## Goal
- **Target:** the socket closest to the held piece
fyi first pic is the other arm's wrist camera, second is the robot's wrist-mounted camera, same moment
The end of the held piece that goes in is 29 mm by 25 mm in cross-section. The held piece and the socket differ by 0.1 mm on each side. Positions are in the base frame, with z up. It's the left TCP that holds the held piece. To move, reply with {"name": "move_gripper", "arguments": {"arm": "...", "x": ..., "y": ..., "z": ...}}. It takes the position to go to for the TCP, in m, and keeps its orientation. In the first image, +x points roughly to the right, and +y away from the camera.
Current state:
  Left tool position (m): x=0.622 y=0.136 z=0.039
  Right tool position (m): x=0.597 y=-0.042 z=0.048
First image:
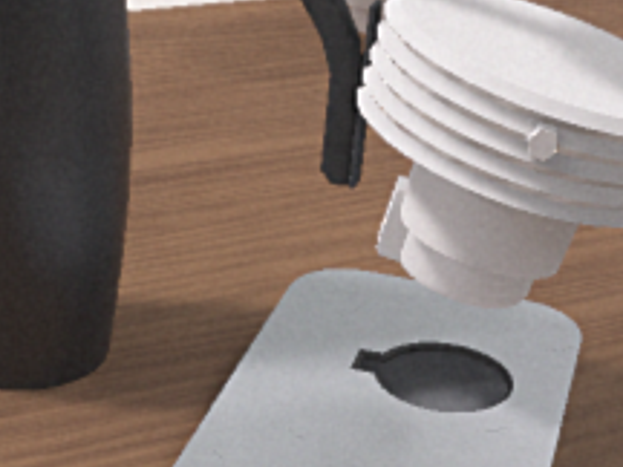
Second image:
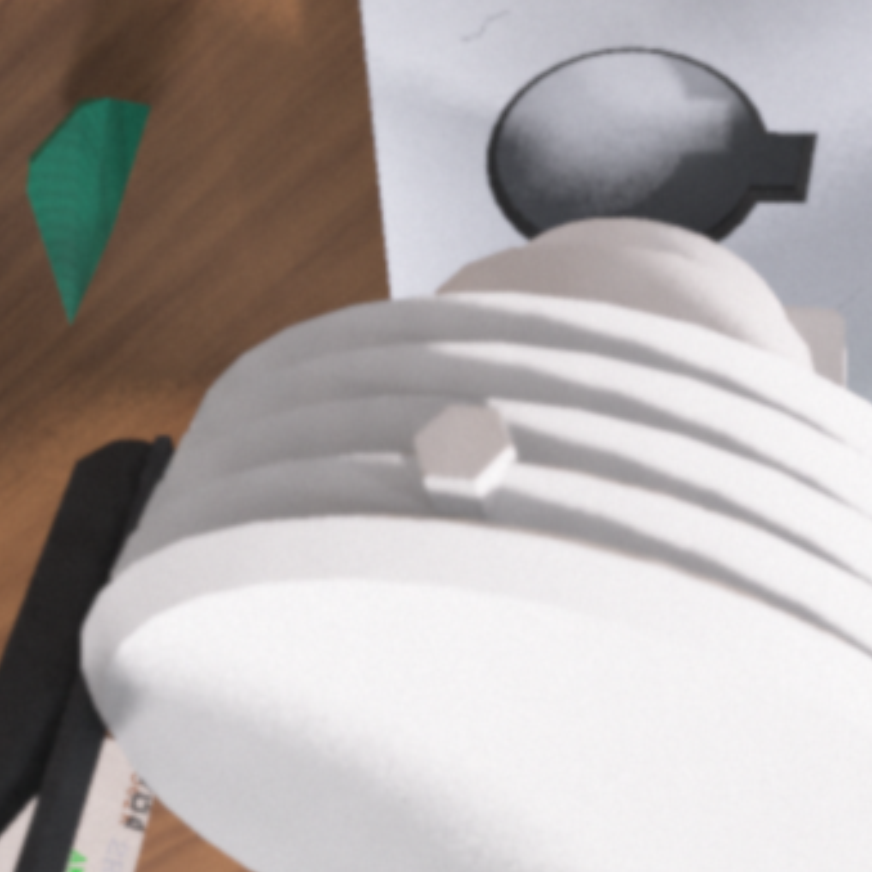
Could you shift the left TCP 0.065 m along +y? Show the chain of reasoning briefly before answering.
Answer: Now at x=0.622 y=0.136 z=0.039
Move by x=0.000 y=0.065 z=0.000
x: 0.622 + 0.000 = 0.622
y: 0.136 + 0.065 = 0.201
z: 0.039 + 0.000 = 0.039
Answer: {"name": "move_gripper", "arguments": {"arm": "left", "x": 0.622, "y": 0.201, "z": 0.039}}
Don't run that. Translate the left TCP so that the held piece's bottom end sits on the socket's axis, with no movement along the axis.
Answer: {"name": "move_gripper", "arguments": {"arm": "left", "x": 0.622, "y": 0.136, "z": 0.039}}
